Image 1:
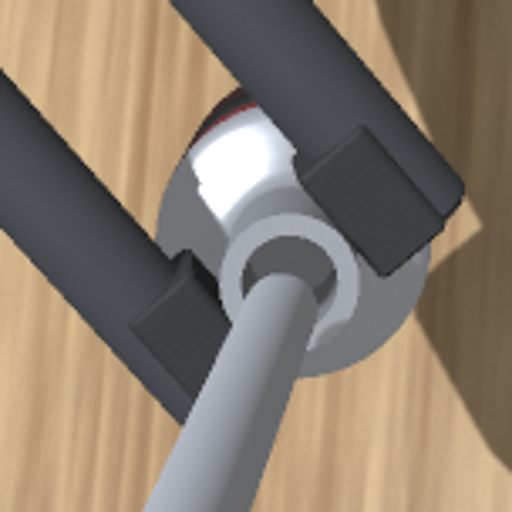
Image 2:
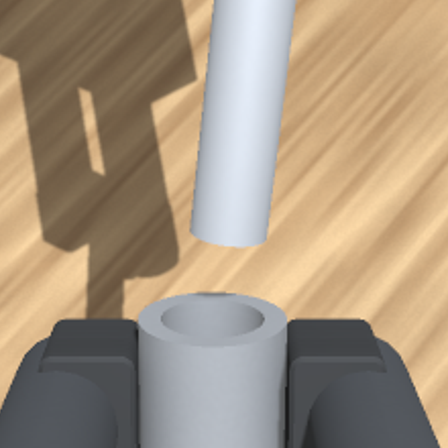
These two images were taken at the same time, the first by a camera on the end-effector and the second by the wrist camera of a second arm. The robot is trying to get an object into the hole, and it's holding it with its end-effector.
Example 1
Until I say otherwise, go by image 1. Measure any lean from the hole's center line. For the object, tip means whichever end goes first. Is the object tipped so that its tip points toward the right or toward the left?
Its tip points toward the right.
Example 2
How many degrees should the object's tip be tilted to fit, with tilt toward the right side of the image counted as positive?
-4.3°
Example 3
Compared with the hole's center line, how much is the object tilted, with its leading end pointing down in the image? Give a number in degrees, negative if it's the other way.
-3.8
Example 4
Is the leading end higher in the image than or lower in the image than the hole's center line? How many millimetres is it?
Lower, 1.7 mm
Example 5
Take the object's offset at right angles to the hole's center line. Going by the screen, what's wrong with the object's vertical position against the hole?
It's low
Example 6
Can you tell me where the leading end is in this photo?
(281, 309)
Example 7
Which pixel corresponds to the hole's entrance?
(289, 283)
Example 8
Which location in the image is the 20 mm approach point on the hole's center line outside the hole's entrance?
(287, 309)
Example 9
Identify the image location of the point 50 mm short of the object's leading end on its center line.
(234, 422)
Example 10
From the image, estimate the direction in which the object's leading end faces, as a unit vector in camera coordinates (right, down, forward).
[0.13, -0.30, 0.94]
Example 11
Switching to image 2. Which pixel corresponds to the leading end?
(228, 233)
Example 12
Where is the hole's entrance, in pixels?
(212, 318)
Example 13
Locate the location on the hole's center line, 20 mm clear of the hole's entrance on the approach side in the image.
(213, 145)
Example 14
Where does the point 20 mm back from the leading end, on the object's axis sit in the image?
(248, 55)
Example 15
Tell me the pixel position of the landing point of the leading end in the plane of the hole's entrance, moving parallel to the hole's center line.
(227, 315)
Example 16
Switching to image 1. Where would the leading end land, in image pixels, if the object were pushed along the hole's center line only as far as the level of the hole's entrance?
(282, 297)
